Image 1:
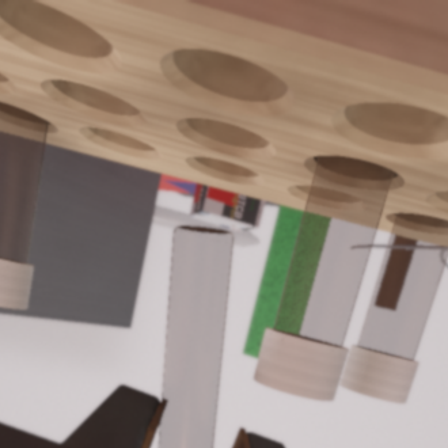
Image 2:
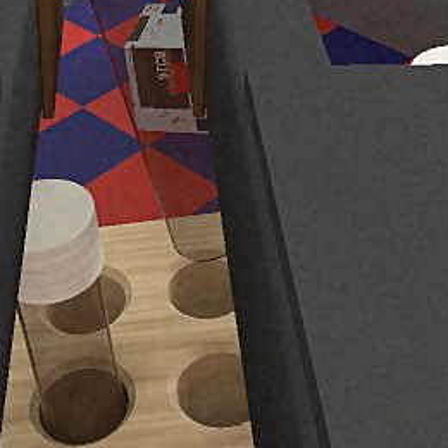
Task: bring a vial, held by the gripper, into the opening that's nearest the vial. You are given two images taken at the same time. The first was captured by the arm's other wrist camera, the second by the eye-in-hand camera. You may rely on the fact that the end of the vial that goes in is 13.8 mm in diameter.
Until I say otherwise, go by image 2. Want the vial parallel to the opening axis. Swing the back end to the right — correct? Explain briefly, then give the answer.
Tip at (210, 236)
30 mm back along its center line: (167, 102)
If it were straight, that would be at (192, 99)
The difference has a component of 25.2 px to the left
At about 5.97 px/mm, that's 25.2 / 5.97 = 4.2 mm
Its back end leans asin(4.2 / 30) = 8° that way, so its tip points to the right
=> yes
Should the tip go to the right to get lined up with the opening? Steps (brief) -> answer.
Tip at (210, 236), opening at (207, 282)
Gap along the axis ≈ 13.4 mm
Pushed straight in, it lands at (217, 291)
Its miss has a component of 8.6 px to the right
Scale that way ≈ 5.3 px/mm
Offset = 8.6 / 5.3 = 1.6 mm
=> no
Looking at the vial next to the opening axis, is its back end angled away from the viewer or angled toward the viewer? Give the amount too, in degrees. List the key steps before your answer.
If it were straight, the vial would be seen about 49° from end-on
It's seen about 50° from end-on
Its back end leans 50 - 49 = 1° away from the viewer, so its tip points toward the viewer
=> away, 1°
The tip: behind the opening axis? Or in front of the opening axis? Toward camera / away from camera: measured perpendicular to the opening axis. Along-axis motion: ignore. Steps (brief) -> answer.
Image 2: tip at (210, 236), opening at (207, 282)
Image 1: tip at (204, 229), opening at (225, 171)
Let g be the gap along the axis, d the offset away from image 2's camera, and s the offset to the right in image 2
s ≈ 1.6 mm
In image 2 it looks 7.9 mm out along the axis: 0.72 g + 0.69 d = 7.9
In image 1 it looks 12.6 mm out along the axis: 0.98 g + 0.21 d + 0.01 s = 12.6
Solving: g = 13.4 mm, d = -2.5 mm
=> in front
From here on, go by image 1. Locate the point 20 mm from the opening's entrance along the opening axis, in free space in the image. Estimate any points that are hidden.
(204, 262)
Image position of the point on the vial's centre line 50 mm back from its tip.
(186, 442)
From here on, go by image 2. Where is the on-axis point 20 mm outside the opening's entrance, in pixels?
(196, 200)
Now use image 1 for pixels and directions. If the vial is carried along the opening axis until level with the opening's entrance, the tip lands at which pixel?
(218, 166)
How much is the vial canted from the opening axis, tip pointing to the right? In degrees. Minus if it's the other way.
-8
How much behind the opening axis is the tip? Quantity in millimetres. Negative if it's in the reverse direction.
-2.5
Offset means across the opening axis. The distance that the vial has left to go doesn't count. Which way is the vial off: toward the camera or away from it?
Toward the camera, 2.5 mm.
